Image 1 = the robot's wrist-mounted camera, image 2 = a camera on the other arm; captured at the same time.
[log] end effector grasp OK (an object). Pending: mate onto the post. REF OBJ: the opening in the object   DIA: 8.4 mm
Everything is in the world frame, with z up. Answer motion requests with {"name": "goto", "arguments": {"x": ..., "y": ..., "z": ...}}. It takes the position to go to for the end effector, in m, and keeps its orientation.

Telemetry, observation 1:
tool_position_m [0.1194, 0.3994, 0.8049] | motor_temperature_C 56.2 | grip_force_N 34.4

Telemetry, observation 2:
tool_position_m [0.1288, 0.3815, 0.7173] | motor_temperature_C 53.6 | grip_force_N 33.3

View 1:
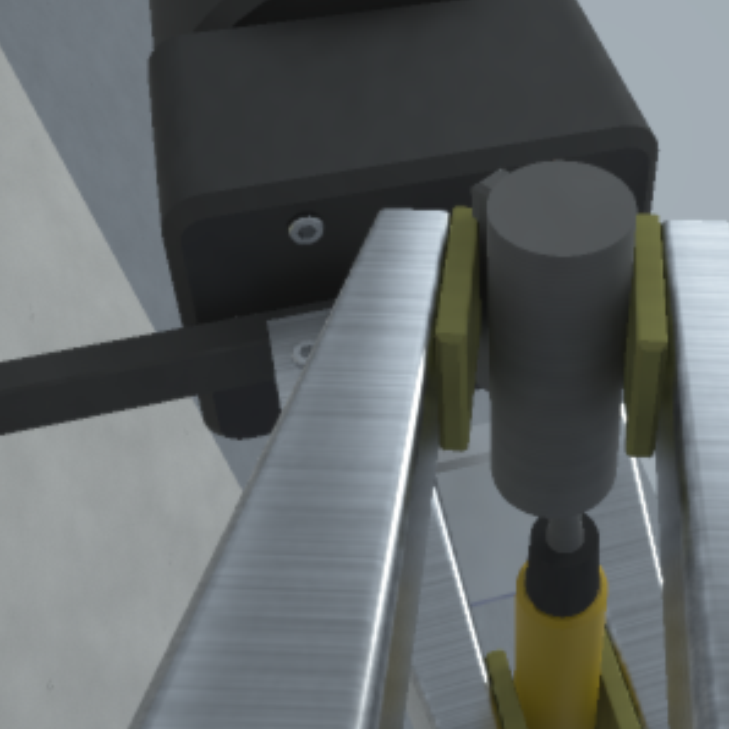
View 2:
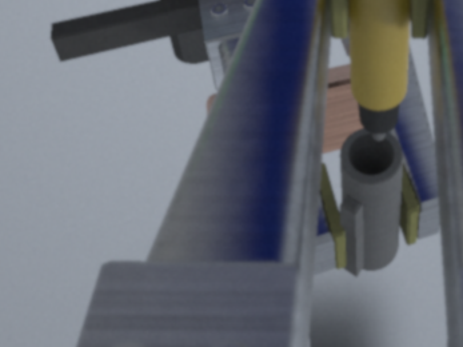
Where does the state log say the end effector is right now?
[0.1288, 0.3815, 0.7173]
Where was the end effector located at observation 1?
[0.1194, 0.3994, 0.8049]
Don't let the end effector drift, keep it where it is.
{"name": "goto", "arguments": {"x": 0.1288, "y": 0.3815, "z": 0.7173}}
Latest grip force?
33.3 N
